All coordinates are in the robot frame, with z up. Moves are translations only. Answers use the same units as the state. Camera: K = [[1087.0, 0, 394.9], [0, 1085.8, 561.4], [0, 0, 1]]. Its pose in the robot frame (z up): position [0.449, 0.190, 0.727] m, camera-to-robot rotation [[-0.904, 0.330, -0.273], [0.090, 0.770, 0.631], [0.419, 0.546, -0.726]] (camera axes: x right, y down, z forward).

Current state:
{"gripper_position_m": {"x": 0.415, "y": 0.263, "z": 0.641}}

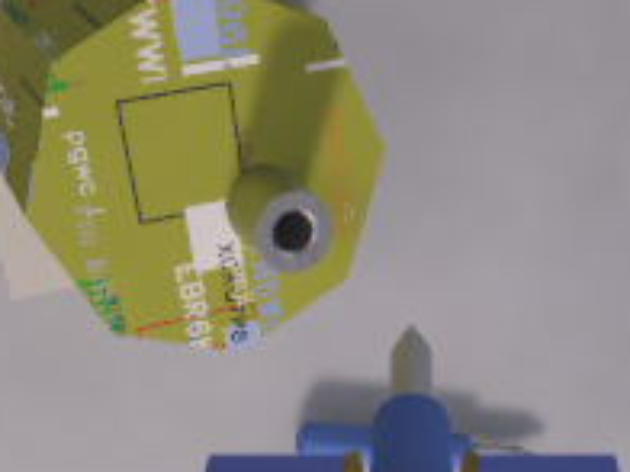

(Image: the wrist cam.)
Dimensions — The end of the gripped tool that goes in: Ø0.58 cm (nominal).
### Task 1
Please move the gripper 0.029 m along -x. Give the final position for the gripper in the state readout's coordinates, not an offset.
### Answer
{"x": 0.386, "y": 0.263, "z": 0.641}
